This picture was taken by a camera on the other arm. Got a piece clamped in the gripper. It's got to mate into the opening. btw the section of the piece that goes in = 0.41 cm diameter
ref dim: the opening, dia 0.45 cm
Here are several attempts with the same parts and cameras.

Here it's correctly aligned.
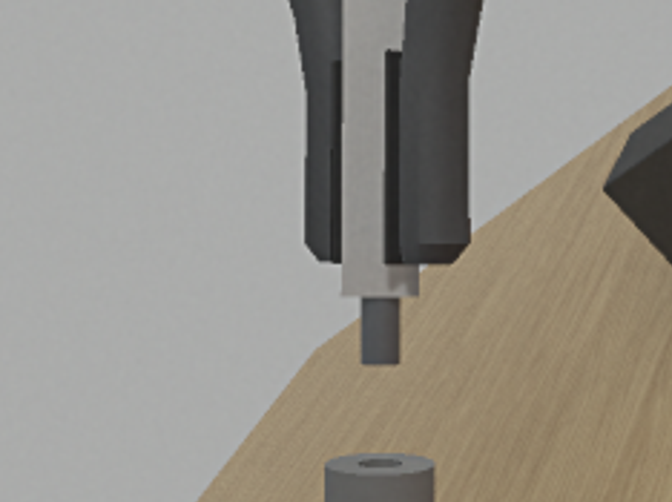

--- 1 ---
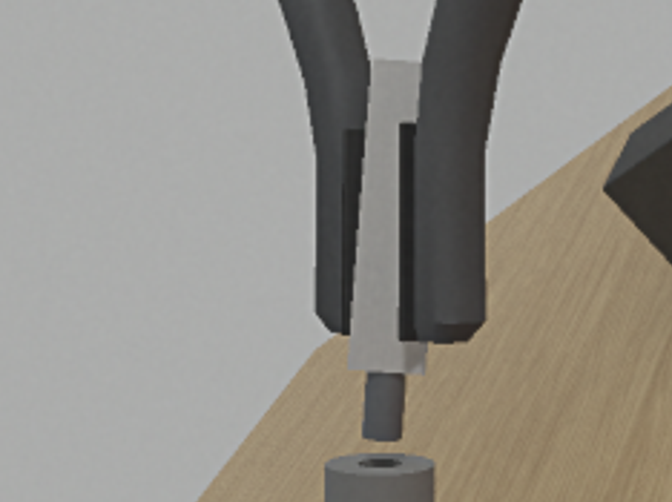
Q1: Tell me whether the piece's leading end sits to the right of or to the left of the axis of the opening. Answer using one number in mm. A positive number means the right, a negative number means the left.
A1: 0.1
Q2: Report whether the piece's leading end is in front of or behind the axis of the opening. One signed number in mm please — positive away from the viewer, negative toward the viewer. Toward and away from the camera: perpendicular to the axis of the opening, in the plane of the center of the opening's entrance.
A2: 0.1
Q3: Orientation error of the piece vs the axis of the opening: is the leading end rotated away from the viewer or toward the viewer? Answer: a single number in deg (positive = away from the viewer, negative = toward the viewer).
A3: 1
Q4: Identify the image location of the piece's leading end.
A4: (381, 437)
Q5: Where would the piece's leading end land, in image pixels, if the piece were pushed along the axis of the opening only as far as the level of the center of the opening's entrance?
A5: (381, 463)

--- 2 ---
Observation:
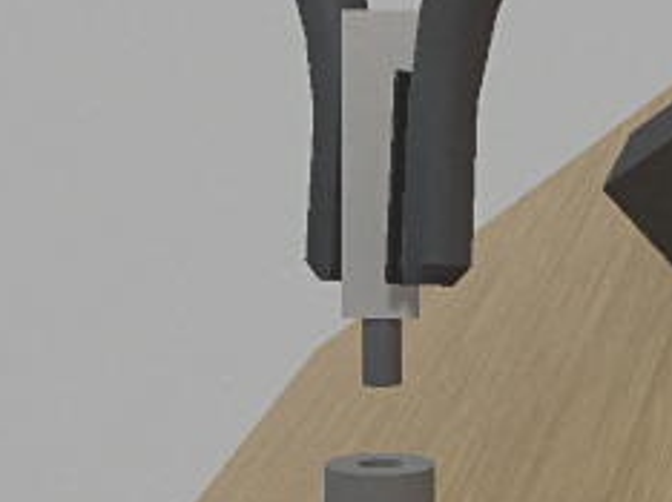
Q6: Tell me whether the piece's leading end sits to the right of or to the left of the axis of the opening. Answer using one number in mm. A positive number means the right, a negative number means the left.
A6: 0.1
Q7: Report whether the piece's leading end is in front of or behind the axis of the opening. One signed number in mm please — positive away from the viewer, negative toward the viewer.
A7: 0.1
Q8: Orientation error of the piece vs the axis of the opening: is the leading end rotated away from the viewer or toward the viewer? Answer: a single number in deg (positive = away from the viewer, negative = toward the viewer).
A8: 0
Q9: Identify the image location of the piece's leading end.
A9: (381, 384)
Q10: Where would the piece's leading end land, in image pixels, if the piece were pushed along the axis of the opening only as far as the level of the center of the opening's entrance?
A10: (381, 463)

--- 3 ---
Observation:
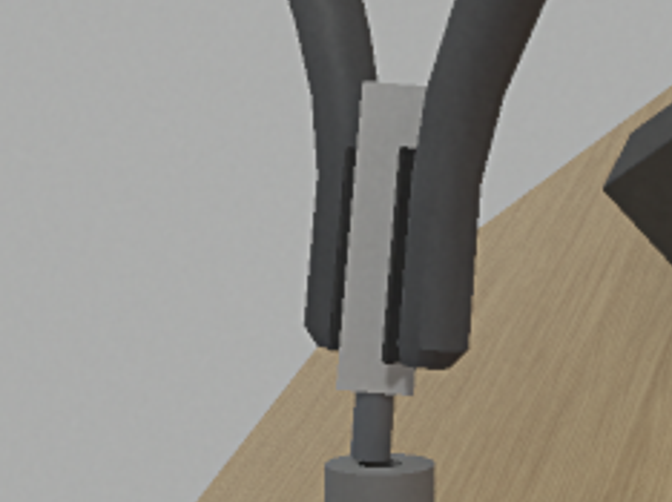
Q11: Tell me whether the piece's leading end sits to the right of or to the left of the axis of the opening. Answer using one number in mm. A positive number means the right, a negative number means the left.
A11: -1.0
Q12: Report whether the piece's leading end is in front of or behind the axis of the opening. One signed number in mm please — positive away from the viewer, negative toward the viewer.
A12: 1.3
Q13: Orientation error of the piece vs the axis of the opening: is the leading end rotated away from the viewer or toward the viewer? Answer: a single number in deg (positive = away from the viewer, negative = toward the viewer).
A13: 0
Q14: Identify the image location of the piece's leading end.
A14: (370, 457)
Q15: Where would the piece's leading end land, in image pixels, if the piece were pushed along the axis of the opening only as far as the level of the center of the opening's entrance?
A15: (370, 460)
